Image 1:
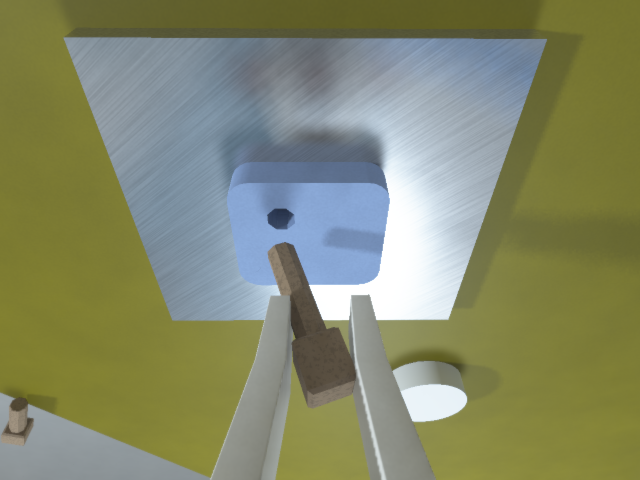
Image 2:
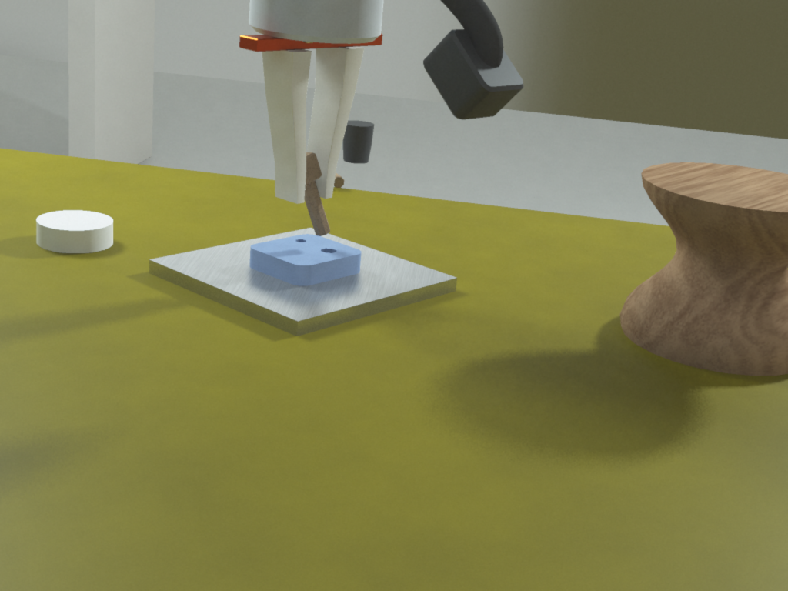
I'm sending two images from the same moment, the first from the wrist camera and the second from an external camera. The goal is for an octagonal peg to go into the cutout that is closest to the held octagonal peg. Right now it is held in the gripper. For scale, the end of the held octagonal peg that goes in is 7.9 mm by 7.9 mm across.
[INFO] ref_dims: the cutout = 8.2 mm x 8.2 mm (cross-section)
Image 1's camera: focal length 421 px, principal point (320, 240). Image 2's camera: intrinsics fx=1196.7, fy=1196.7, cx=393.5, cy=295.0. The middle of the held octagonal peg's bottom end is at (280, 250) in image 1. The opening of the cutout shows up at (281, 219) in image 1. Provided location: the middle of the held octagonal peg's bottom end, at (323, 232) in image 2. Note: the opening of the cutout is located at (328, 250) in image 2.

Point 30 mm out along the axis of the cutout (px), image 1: (274, 296)
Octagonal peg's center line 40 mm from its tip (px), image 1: (327, 377)
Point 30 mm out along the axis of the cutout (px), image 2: (332, 195)
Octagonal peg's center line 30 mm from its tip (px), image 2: (307, 181)
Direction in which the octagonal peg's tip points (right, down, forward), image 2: [0.25, 0.86, 0.44]
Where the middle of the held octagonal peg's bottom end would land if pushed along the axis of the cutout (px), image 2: (322, 248)
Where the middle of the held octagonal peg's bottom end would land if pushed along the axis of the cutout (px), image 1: (282, 231)
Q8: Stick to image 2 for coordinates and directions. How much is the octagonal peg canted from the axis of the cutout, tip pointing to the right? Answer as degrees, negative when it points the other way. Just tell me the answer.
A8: +20
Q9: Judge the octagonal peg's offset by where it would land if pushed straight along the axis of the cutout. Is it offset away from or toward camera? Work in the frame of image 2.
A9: Away
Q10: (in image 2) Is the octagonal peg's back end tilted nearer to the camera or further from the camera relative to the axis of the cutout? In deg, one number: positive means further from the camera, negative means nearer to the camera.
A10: -8
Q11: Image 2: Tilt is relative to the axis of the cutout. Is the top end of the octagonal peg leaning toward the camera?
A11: Yes
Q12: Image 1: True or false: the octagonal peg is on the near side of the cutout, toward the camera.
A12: False
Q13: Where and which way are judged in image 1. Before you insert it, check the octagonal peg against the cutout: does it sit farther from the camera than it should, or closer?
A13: Farther
